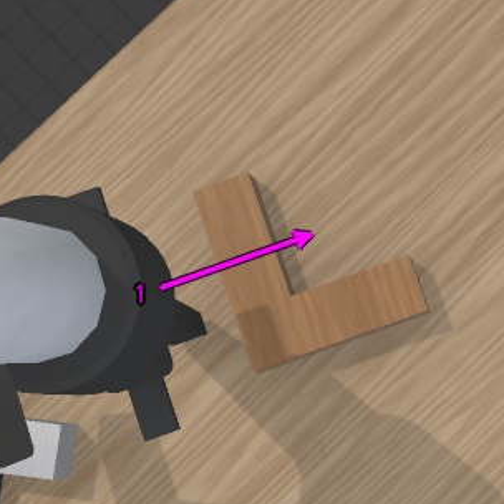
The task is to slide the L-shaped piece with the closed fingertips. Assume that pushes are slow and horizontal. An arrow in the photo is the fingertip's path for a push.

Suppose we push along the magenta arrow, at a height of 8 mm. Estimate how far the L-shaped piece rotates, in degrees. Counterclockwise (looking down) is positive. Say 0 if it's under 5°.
-33
